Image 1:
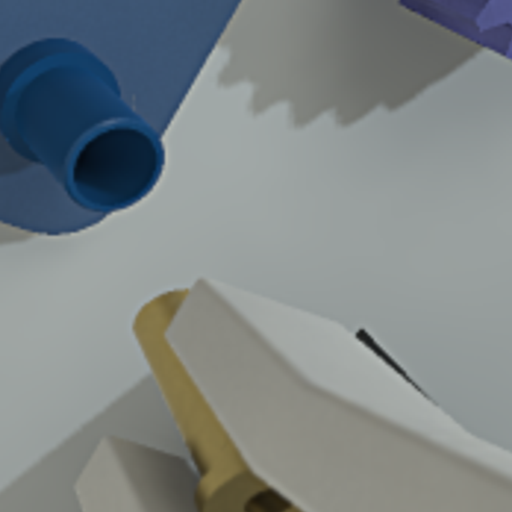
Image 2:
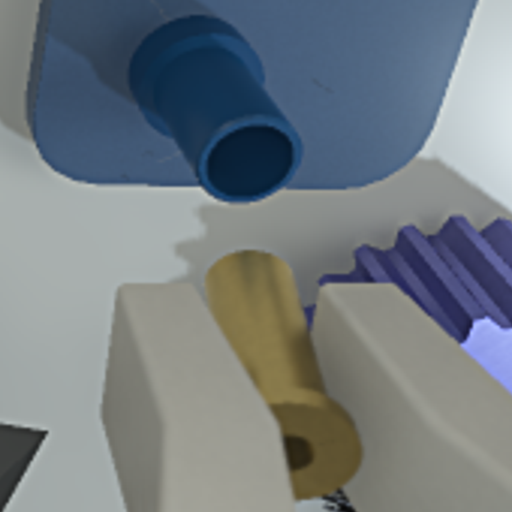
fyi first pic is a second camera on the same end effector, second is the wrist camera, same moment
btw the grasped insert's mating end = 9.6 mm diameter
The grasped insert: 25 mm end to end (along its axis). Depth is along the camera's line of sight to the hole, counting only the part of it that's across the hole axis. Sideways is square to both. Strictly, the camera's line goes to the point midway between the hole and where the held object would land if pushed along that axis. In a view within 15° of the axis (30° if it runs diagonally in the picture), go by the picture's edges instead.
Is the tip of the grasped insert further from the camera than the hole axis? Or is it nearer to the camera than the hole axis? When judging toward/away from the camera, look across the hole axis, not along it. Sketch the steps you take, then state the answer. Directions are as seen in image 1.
Image 1: tip at [175, 319], hole at [115, 167]
Image 2: tip at [249, 284], hole at [249, 161]
Let g be the gap along the axis, d the offset away from image 1's camera, and s the offset to the right in image 1
s ≈ -6.5 mm
In image 1 it looks 17.1 mm out along the axis: 0.58 g + 0.81 d + 0.03 s = 17.1
In image 2 it looks -7.3 mm across the axis (right is positive): -0.9 d + 0.43 s = -7.3
Solving: g = 22.8 mm, d = 5.0 mm
So: further

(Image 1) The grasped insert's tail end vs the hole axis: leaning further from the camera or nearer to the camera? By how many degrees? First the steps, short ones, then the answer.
Tip at [175, 319]
20 mm back along its center line: [249, 464]
If it were straight, that would be at [268, 434]
The difference has a component of 17.0 px further from the camera
At about 7.46 px/mm, that's 17.0 / 7.46 = 2.3 mm
Its tail end leans asin(2.3 / 20) = 7° that way, so its tip points nearer to the camera
So: further, 7 degrees

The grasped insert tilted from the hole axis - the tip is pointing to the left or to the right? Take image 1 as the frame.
right

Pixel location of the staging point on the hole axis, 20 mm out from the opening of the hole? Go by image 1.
[187, 245]

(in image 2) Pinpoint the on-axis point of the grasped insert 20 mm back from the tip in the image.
[279, 416]

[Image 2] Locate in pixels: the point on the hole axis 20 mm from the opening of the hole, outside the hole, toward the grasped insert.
[314, 259]

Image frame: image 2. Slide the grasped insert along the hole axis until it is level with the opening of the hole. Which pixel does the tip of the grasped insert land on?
[185, 171]

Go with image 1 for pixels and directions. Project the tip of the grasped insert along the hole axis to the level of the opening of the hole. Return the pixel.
[95, 223]
